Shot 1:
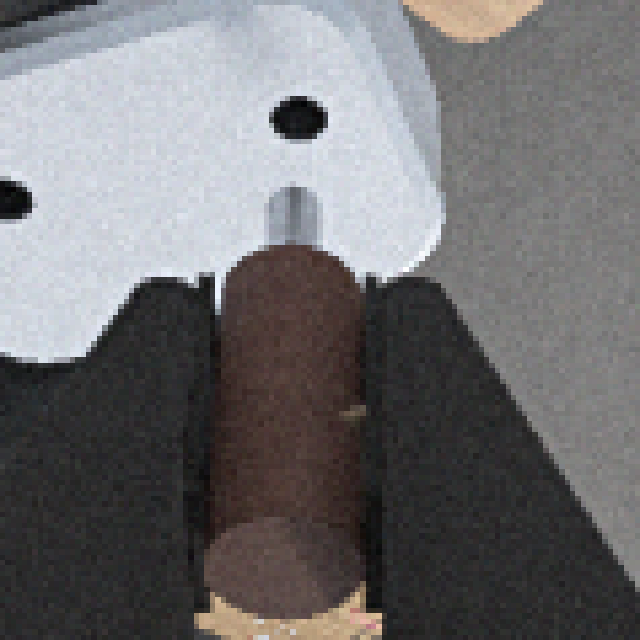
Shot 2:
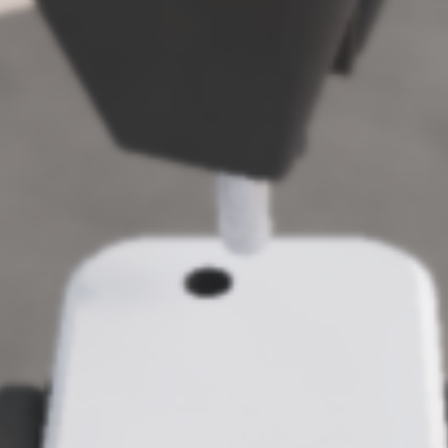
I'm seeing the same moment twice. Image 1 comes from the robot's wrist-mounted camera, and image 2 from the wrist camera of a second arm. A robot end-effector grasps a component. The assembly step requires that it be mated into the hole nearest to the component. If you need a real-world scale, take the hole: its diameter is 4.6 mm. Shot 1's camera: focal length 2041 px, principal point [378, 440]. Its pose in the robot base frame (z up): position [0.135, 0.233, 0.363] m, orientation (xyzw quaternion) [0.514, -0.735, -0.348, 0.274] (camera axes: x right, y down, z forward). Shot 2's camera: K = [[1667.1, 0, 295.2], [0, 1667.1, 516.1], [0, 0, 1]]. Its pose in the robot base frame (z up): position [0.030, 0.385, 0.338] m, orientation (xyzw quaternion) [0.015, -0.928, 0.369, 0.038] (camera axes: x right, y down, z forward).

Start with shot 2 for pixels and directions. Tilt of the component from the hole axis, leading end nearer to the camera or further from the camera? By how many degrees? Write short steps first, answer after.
Leading end at [245, 242]
10 mm back along its center line: [238, 141]
If it were straight, that would be at [243, 142]
The difference has a component of 1.1 px further from the camera
At about 7.21 px/mm, that's 1.1 / 7.21 = 0.2 mm
Its tail end leans asin(0.2 / 10) = 1° that way, so its leading end points nearer to the camera
So: 1° nearer

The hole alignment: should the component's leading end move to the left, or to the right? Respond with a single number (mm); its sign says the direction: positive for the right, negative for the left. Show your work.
Leading end at [245, 242], hole at [208, 282]
Gap along the axis ≈ 5.7 mm
Pushed straight in, it lands at [247, 294]
Its miss has a component of 38.7 px to the right
Scale that way ≈ 11.43 px/mm
Offset = 38.7 / 11.43 = 3.4 mm
So: -3.4

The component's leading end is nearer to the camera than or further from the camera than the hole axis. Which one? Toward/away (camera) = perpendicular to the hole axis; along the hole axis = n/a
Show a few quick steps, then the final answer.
Shot 2: leading end at [245, 242], hole at [208, 282]
Shot 1: leading end at [293, 204], hole at [299, 119]
Let g be the gap along the axis, d the offset away from shot 2's camera, and s the offset to the right in shot 2
s ≈ 3.4 mm
In shot 2 it looks 3.3 mm out along the axis: 0.78 g + 0.63 d - 0.01 s = 3.3
In shot 1 it looks -0.3 mm across the axis (right is positive): 0.91 d + 0.41 s = -0.3
Solving: g = 5.8 mm, d = -1.9 mm
So: Nearer
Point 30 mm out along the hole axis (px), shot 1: [292, 398]
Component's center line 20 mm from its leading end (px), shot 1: [288, 384]
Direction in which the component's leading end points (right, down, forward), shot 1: [-0.01, -0.72, 0.69]
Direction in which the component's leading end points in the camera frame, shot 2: [0.04, 0.69, 0.72]
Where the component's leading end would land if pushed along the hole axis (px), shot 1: [294, 157]
